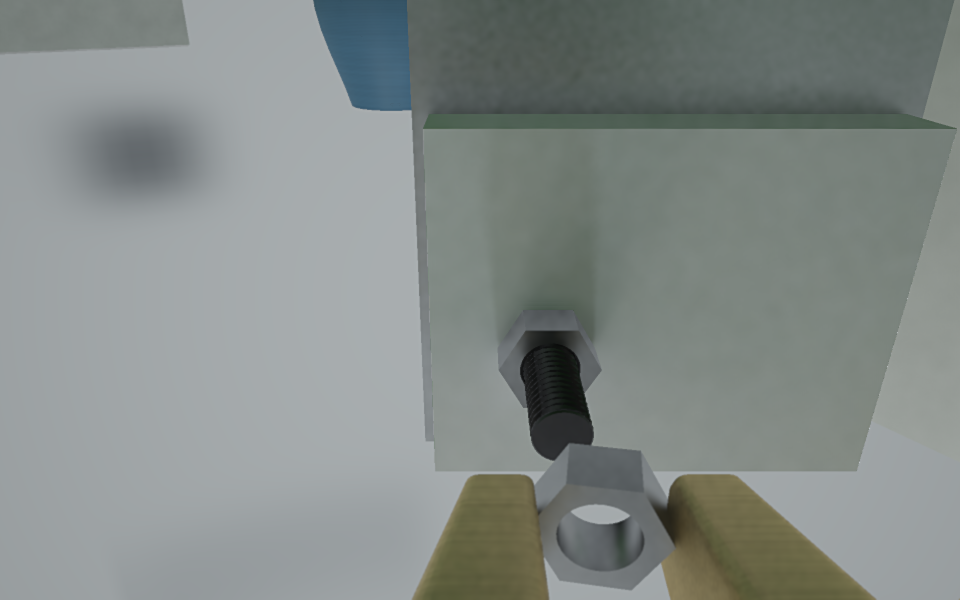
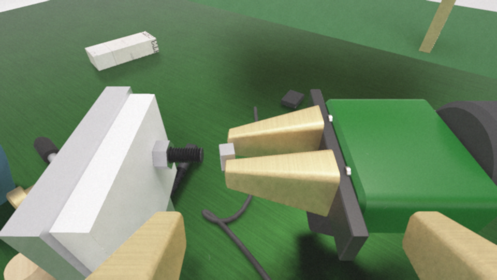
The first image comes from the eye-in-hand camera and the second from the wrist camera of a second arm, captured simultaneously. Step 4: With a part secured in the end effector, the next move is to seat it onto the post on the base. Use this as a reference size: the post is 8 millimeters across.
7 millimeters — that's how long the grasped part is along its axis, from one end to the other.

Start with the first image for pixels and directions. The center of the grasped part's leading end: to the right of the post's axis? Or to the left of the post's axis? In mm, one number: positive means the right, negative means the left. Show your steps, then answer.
Leading end at (600, 493), post at (562, 437)
Gap along the axis ≈ 9.2 mm
Pushed straight on, it lands at (588, 441)
Its miss has a component of 24.1 px to the right
Scale that way ≈ 8.26 px/mm
Offset = 24.1 / 8.26 = 2.9 mm
=> 2.9

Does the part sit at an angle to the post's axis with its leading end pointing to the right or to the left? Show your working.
Leading end at (600, 493)
10 mm back along its center line: (599, 563)
If it were straight, that would be at (617, 564)
The difference has a component of 17.4 px to the left
At about 10.52 px/mm, that's 17.4 / 10.52 = 1.7 mm
Its tail end leans asin(1.7 / 10) = 10° that way, so its leading end points to the right
=> Right

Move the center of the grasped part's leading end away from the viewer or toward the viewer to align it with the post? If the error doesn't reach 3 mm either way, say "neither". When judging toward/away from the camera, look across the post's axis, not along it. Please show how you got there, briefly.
The first image: leading end at (600, 493), post at (562, 437)
The second image: leading end at (220, 159), post at (202, 155)
Let g be the gap along the axis, d the offset away from the first image's camera, and s the offset to the right in the first image
s ≈ 2.9 mm
In the first image it looks 6.5 mm out along the axis: 0.6 g + 0.8 d - 0.02 s = 6.5
In the second image it looks 8.6 mm out along the axis: 0.98 g - 0.16 d - 0.09 s = 8.6
Solving: g = 9.2 mm, d = 1.3 mm
=> neither

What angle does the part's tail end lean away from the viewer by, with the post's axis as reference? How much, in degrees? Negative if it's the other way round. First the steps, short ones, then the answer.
Leading end at (600, 493)
10 mm back along its center line: (599, 563)
If it were straight, that would be at (617, 564)
The difference has a component of 3.2 px toward the viewer
At about 7.7 px/mm, that's 3.2 / 7.7 = 0.4 mm
Its tail end leans asin(0.4 / 10) = 2° that way, so its leading end points away from the viewer
=> -2
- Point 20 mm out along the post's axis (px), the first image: (586, 567)
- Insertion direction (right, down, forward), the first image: [0.00, -0.42, 0.91]
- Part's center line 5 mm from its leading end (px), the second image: (230, 158)
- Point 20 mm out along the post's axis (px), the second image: (243, 155)
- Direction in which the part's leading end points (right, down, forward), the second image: [-0.99, 0.11, -0.12]
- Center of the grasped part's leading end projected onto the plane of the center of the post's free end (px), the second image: (201, 159)
